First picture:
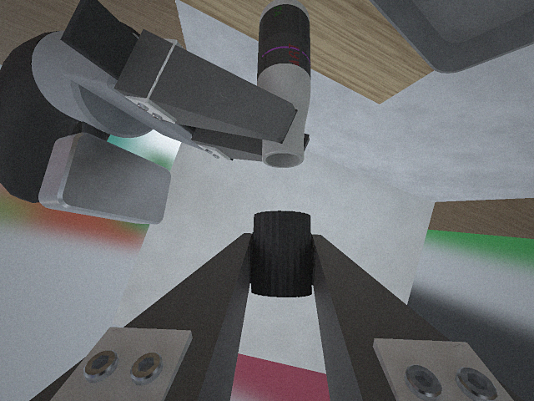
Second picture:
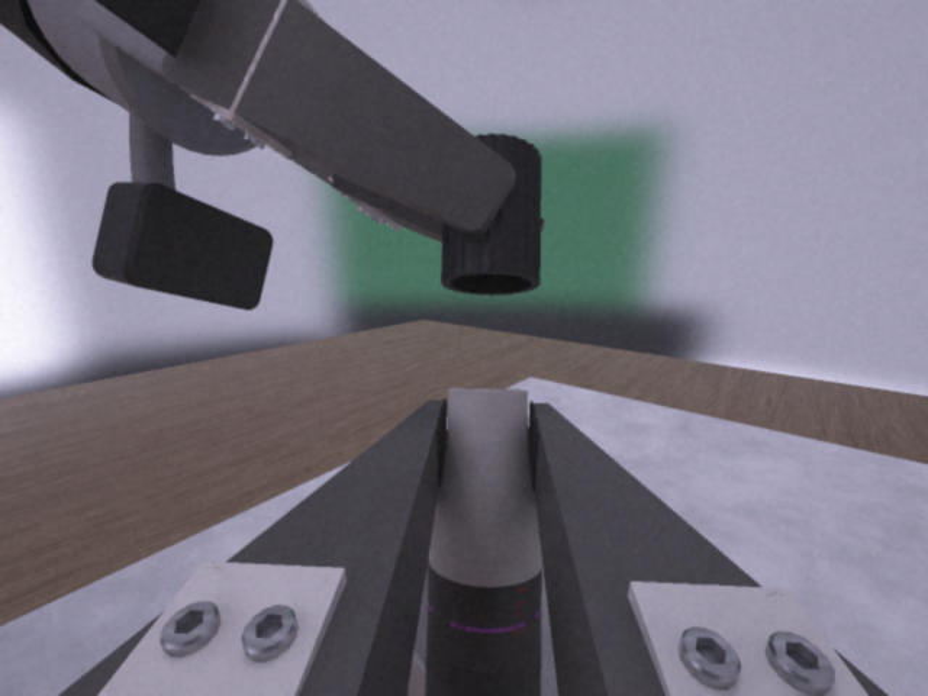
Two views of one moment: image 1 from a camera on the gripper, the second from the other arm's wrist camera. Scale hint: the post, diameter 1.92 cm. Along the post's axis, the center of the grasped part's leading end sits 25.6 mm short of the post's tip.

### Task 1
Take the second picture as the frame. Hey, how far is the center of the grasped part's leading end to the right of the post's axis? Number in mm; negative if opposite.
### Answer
0
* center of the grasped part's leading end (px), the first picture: (282, 216)
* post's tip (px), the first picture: (282, 160)
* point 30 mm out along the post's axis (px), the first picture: (282, 226)
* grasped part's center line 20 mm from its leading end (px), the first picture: (281, 263)
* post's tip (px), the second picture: (488, 389)
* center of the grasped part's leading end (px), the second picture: (490, 284)
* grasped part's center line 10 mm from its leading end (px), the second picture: (491, 245)
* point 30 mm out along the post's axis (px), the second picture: (490, 267)
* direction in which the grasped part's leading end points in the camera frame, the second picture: [-0.02, 1.00, -0.07]
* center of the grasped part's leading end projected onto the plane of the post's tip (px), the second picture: (488, 389)
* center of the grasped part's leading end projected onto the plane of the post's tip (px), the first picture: (282, 160)
